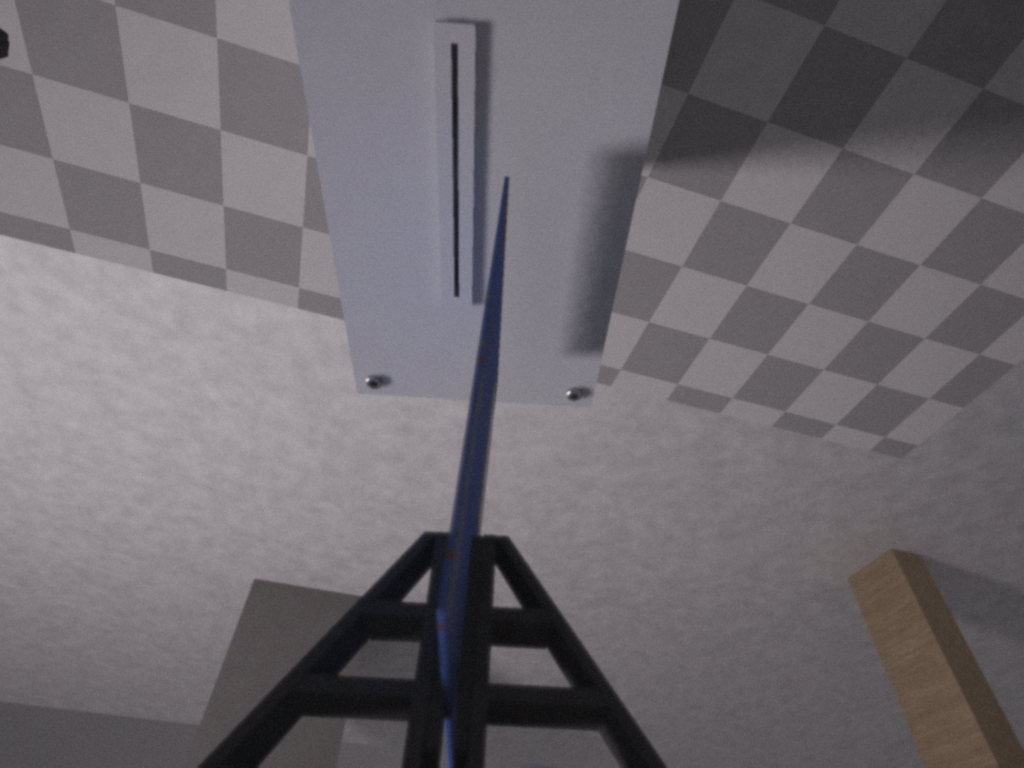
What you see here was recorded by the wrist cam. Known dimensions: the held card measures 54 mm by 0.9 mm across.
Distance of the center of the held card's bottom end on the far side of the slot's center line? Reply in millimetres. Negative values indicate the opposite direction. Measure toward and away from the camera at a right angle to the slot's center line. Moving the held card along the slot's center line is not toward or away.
19
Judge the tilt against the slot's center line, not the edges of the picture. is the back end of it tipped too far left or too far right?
left
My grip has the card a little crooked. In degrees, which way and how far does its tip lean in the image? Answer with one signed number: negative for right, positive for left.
-2°
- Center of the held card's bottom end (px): (500, 292)
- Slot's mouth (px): (455, 189)
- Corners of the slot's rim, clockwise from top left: (451, 49), (457, 50), (459, 293), (454, 293)
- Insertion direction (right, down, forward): [0.03, -0.69, 0.72]
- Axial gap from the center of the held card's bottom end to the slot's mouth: 7 mm
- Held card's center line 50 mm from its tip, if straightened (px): (487, 471)
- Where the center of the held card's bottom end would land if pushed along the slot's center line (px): (502, 274)
